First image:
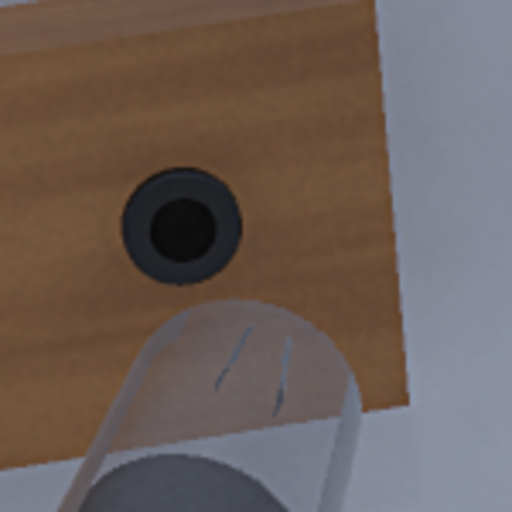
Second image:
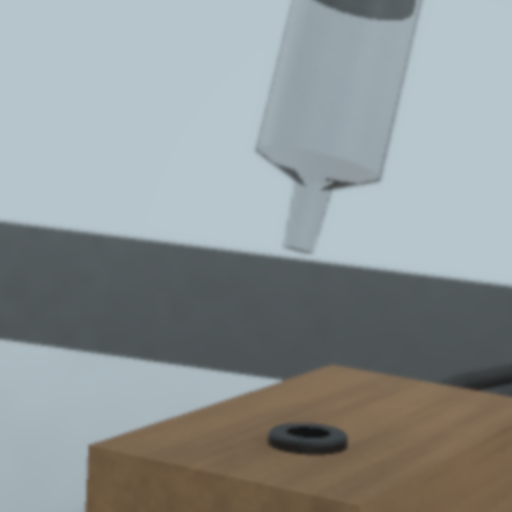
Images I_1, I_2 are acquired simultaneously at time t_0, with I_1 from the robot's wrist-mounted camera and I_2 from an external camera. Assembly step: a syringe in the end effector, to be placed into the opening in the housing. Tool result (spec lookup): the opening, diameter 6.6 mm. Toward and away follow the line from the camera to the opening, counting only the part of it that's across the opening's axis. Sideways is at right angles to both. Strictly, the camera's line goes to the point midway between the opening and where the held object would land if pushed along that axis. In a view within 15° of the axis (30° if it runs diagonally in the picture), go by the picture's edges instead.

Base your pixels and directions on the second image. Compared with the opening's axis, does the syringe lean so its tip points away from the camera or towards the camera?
Towards
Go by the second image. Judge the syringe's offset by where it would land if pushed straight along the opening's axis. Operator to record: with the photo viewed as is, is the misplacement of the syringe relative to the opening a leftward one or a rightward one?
Leftward
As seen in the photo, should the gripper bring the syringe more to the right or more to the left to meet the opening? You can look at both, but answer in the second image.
It should bring it more to the right.
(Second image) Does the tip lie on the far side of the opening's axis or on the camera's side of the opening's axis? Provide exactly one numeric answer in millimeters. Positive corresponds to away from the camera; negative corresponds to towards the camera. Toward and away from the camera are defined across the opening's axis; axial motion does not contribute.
-2
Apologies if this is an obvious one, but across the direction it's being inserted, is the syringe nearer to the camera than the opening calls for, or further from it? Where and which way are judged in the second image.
nearer
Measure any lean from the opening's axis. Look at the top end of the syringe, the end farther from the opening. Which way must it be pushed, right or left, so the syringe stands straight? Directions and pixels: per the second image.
Left
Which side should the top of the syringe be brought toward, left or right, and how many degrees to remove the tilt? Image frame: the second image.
Left, 9°
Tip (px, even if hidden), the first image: [265, 346]
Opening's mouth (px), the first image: [183, 230]
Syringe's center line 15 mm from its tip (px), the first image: [237, 423]
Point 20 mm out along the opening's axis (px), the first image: [211, 304]
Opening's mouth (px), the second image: [308, 432]
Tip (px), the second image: [298, 250]
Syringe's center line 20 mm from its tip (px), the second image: [330, 113]
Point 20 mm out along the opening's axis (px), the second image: [318, 295]
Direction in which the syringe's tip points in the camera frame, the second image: [-0.22, 0.97, -0.12]
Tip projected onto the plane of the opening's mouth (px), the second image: [285, 434]
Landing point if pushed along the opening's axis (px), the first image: [220, 242]
